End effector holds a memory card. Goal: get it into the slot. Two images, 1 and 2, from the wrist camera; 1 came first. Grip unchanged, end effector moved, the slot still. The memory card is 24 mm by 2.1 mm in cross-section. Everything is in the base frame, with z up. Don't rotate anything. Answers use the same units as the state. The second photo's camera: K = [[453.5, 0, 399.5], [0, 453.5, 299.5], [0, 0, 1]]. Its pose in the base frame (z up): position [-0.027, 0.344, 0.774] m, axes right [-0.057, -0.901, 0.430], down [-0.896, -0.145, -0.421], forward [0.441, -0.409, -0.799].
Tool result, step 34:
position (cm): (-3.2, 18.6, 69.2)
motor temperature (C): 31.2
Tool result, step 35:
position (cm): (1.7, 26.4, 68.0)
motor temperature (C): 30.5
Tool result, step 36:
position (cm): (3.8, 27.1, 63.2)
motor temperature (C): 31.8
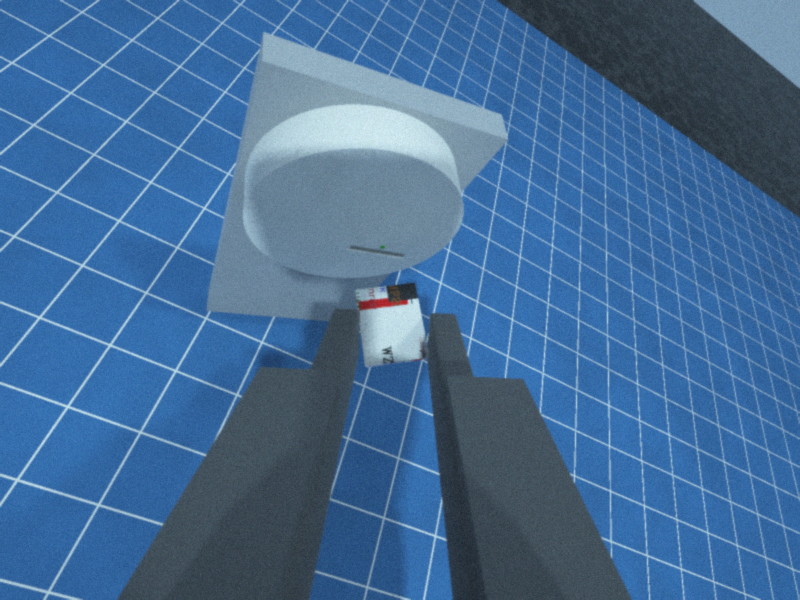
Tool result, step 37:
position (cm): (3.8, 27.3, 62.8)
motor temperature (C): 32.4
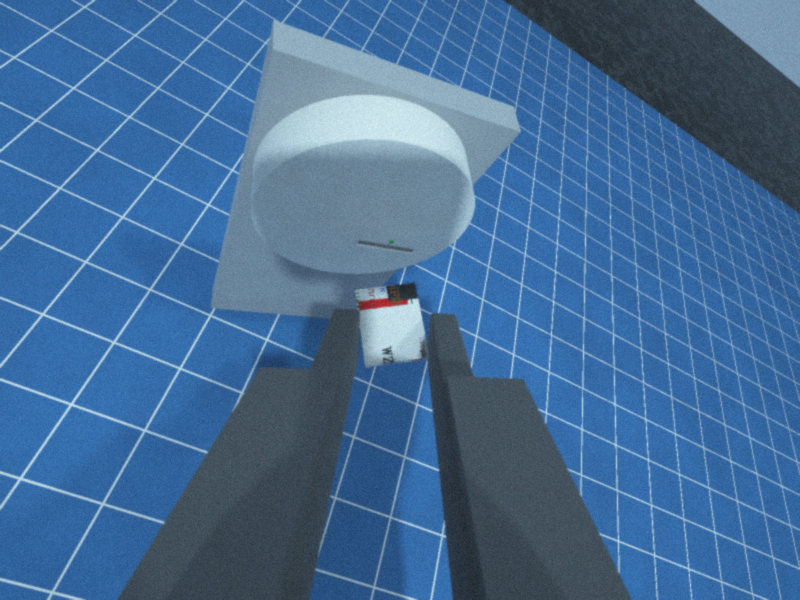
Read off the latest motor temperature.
32.4 C
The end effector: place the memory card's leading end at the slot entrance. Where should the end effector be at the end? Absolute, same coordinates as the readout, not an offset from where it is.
(5.4, 27.4, 63.3)
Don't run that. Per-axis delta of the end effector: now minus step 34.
(7.0, 8.7, -6.4)
